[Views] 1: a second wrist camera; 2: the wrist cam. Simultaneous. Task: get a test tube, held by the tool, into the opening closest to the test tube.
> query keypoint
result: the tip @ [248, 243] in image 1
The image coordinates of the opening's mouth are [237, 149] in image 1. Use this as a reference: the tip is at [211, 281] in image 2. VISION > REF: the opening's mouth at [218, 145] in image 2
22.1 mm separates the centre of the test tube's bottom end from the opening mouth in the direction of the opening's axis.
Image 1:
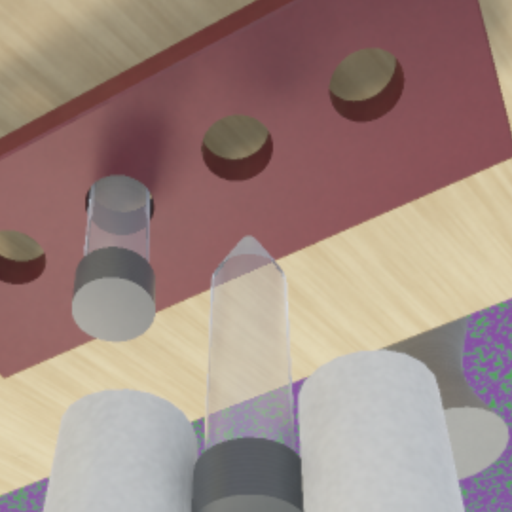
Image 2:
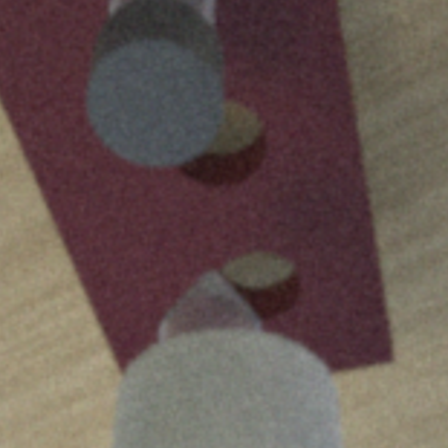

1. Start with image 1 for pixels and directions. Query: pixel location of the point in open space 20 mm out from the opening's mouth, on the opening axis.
[247, 230]

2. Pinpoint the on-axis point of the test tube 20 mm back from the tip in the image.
[249, 353]

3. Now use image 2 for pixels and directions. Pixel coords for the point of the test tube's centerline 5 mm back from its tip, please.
[211, 314]

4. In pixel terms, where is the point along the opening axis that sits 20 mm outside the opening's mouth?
[216, 267]

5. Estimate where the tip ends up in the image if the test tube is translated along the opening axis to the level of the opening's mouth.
[214, 145]

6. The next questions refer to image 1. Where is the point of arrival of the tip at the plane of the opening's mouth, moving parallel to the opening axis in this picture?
[237, 151]

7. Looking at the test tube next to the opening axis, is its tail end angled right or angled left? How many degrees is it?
left, 4°

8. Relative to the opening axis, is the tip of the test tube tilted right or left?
right

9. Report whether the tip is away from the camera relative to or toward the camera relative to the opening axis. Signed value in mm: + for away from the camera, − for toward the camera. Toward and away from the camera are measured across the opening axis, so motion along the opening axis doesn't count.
0

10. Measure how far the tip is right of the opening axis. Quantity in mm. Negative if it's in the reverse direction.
0

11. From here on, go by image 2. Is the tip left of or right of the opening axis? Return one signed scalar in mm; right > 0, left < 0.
0
